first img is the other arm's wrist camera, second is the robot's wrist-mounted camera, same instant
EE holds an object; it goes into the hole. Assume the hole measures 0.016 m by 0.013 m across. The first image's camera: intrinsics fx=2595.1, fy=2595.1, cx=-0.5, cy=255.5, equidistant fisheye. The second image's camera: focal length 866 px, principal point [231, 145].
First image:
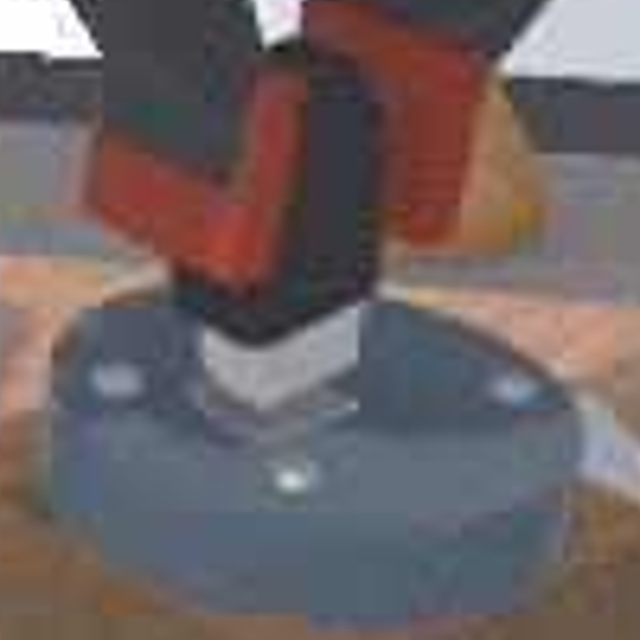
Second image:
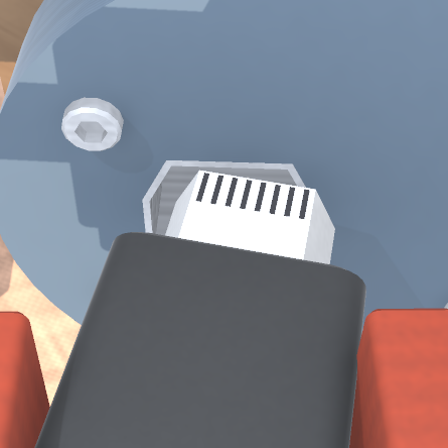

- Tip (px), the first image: [273, 365]
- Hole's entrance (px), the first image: [267, 400]
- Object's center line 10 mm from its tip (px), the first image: [275, 291]
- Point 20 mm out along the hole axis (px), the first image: [292, 240]
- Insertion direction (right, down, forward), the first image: [-0.09, 0.92, 0.39]
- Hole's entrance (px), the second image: [229, 211]
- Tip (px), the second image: [254, 221]
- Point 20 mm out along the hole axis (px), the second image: [220, 390]
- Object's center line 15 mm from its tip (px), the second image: [223, 354]
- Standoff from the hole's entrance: 3 mm
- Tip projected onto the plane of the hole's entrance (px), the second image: [255, 199]
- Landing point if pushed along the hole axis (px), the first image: [269, 388]

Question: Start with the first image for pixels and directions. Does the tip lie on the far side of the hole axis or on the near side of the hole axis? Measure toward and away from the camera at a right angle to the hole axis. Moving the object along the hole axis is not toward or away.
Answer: Far side

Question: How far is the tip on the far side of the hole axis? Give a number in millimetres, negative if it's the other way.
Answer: +3

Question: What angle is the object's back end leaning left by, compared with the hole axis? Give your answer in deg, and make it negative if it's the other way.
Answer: +5.5

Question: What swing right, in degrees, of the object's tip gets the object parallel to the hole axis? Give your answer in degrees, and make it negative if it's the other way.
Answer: -5.5

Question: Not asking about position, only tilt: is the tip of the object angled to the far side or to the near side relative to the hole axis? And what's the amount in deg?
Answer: 7.5° to the far side

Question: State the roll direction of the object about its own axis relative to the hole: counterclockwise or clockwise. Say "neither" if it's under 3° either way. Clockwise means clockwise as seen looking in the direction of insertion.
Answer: neither
